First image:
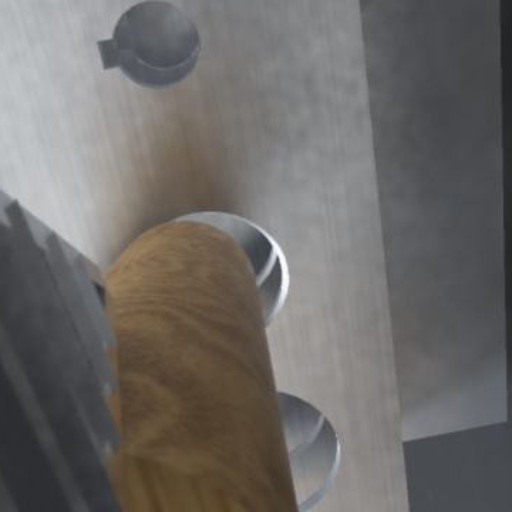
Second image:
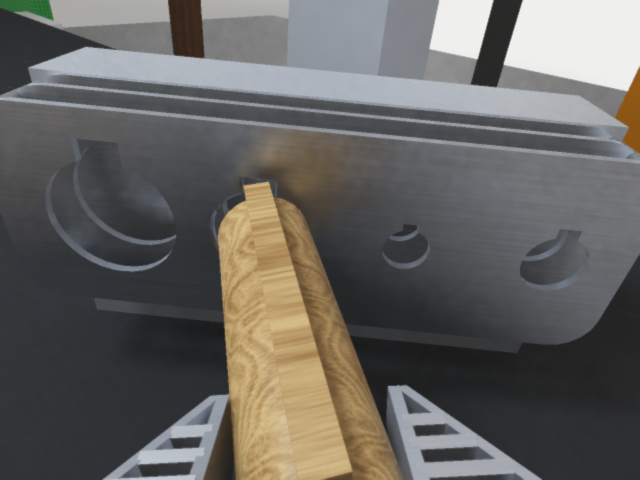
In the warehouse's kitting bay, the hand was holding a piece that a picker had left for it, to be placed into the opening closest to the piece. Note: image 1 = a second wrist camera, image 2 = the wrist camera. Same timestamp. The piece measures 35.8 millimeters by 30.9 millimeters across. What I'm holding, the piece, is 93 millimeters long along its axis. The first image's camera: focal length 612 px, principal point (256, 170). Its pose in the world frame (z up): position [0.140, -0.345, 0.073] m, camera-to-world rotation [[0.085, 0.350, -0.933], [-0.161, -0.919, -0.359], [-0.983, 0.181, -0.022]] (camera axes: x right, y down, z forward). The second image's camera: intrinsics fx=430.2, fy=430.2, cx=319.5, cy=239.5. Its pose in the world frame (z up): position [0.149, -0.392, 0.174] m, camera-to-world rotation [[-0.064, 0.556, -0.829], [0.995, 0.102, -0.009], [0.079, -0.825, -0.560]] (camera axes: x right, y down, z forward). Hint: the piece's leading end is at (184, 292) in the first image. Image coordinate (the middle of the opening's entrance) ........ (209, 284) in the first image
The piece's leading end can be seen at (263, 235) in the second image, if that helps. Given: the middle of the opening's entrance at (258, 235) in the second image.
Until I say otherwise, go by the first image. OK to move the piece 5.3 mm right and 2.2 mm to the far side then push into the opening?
No. Tilt the piece's rear end 3 degrees right and 17 degrees to the far side, pivoting on its tip. Turn it 7 degrees clockwise, as seen from its rear end. Then make that move, and slide it straight in.
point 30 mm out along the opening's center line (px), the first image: (211, 371)
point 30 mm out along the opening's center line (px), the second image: (240, 288)
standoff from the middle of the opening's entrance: 6.9 mm
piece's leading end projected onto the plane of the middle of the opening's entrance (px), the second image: (267, 225)
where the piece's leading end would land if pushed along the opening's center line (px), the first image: (185, 275)
